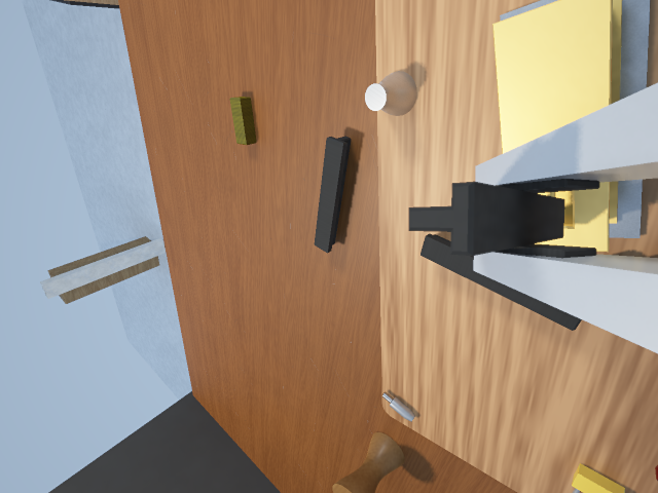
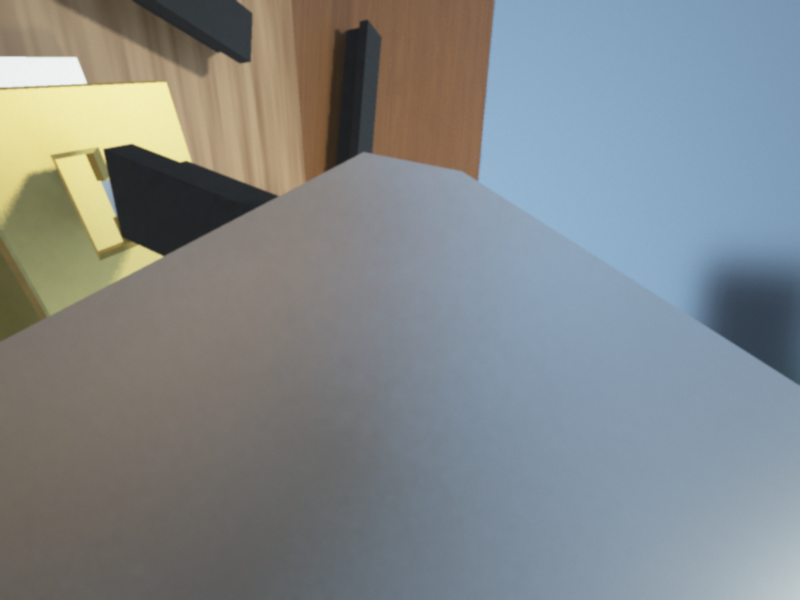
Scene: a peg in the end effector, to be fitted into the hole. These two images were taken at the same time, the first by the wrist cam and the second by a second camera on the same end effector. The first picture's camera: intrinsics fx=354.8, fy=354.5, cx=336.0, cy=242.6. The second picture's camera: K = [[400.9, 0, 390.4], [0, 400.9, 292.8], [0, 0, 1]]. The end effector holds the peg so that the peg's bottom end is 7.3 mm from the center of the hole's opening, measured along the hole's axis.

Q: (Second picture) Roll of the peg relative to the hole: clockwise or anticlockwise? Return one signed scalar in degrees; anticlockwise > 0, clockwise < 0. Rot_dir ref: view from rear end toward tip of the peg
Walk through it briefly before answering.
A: Across its tip, its midline runs from [143, 144] to [155, 217]
Matched to the hole, that would run from [143, 144] to [155, 217]
So it's rolled about 0°
So: 0

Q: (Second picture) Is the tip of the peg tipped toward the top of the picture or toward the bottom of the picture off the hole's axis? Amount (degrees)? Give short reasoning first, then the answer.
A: Tip at [149, 182]
10 mm back along its center line: [191, 199]
If it were straight, that would be at [187, 182]
The difference has a component of 17.6 px toward the bottom of the picture
At about 5.79 px/mm, that's 17.6 / 5.79 = 3.0 mm
Its rear end leans asin(3.0 / 10) = 17° that way, so its tip points toward the top of the picture
So: Up, 17°
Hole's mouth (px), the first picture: [548, 208]
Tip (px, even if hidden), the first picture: [543, 218]
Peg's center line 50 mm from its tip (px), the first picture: [505, 218]
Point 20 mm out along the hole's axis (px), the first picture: [537, 222]
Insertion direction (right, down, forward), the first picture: [0.64, -0.36, 0.68]
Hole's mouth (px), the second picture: [126, 196]
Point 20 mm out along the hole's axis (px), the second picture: [199, 197]
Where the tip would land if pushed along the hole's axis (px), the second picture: [124, 183]
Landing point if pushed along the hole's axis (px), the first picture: [546, 213]
